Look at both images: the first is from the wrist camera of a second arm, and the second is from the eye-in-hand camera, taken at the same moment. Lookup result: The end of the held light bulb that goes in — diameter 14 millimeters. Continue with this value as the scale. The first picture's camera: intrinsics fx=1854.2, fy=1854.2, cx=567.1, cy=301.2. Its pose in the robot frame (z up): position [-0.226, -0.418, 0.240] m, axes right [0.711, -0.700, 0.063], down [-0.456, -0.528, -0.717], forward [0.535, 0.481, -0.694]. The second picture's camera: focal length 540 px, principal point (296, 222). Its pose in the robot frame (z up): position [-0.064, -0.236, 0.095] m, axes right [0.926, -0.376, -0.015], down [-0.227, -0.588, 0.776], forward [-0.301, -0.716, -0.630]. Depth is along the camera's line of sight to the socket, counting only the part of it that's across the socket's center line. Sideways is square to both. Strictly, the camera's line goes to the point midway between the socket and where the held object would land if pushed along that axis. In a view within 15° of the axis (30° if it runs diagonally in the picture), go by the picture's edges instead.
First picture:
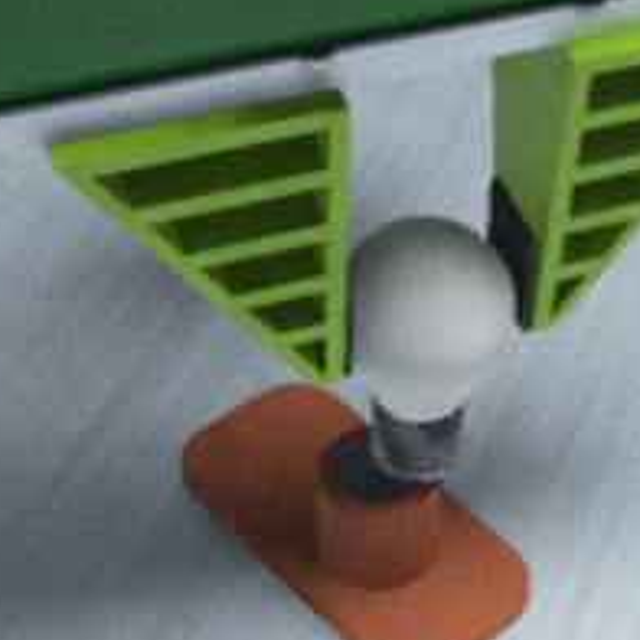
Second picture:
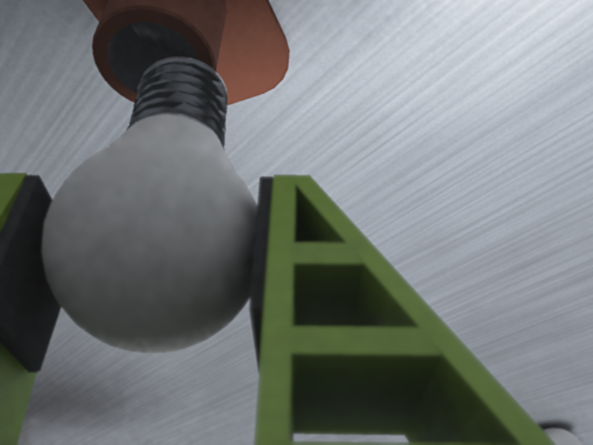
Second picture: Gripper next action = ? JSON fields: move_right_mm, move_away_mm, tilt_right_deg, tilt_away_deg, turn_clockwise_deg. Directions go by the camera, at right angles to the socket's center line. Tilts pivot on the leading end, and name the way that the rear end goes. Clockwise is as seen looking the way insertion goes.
{"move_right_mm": -5.5, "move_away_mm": 0.2, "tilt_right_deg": -2, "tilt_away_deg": 2, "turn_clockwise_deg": 0}
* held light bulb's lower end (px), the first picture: (415, 449)
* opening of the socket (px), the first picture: (379, 469)
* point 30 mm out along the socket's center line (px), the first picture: (377, 331)
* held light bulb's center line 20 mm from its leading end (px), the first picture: (420, 355)
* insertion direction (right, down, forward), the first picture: [-0.06, 0.72, 0.69]
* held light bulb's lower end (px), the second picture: (184, 92)
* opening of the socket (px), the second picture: (154, 63)
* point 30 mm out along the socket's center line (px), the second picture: (111, 206)
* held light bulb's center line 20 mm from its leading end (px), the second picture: (168, 185)
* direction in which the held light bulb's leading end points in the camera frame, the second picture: [-0.03, -0.77, 0.64]
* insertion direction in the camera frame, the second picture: [0.01, -0.78, 0.63]
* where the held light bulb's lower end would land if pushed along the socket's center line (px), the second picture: (188, 74)
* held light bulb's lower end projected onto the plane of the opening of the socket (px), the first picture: (415, 469)
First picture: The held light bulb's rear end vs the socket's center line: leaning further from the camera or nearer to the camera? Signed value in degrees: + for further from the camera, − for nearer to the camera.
1.4
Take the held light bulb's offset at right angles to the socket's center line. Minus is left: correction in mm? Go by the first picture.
-6 mm
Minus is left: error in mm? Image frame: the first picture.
6 mm
